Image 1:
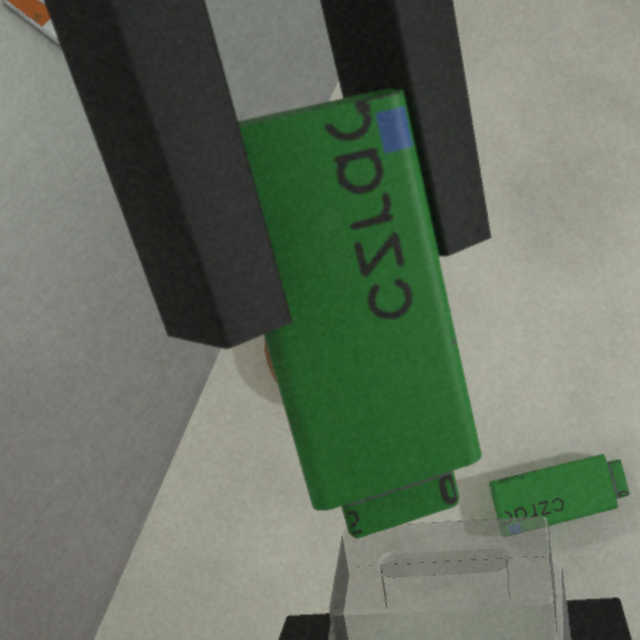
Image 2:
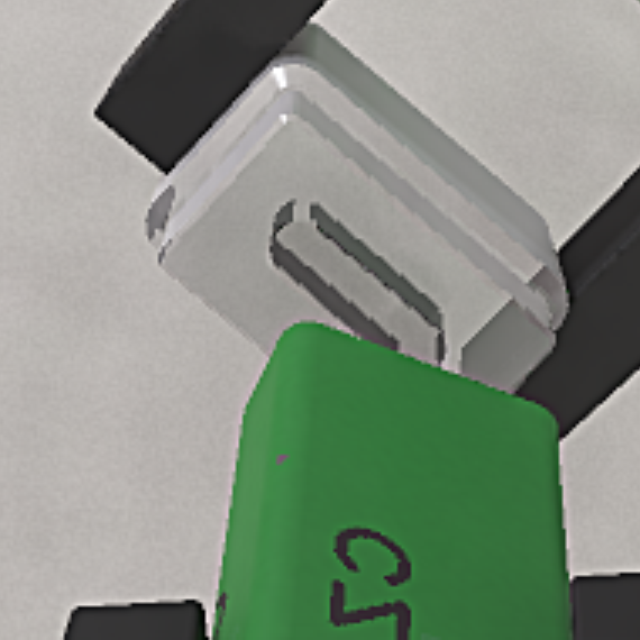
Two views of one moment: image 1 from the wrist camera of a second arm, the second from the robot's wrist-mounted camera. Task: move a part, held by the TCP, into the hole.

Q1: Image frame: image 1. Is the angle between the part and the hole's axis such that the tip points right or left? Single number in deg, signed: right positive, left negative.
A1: 6.1
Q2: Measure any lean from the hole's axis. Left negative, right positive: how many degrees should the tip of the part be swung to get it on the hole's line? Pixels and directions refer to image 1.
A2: -6.1°
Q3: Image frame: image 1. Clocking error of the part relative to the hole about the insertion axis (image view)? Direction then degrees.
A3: CCW 17.8 deg
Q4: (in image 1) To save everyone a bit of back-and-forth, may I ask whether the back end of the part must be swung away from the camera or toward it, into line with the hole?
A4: Toward
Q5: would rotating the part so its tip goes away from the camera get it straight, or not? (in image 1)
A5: yes
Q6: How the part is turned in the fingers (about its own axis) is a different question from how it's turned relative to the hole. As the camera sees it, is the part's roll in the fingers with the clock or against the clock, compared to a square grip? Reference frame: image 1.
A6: with the clock
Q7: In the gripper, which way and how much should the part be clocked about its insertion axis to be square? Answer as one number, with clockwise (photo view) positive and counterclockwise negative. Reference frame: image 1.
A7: -27.9°
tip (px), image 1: [405, 518]
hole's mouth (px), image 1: [443, 560]
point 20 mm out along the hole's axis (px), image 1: [426, 406]
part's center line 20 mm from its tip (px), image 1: [360, 338]
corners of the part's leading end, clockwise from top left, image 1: [352, 531], [454, 498], [458, 505], [355, 539]
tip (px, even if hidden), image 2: [402, 367]
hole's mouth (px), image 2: [358, 301]
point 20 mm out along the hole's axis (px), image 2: [357, 420]
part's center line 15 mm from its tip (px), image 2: [397, 525]
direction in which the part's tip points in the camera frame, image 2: [-0.02, -0.36, 0.93]
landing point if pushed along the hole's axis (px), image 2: [400, 333]
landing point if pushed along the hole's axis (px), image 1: [411, 563]
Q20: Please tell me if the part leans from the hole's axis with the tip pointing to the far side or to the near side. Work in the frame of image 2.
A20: near side
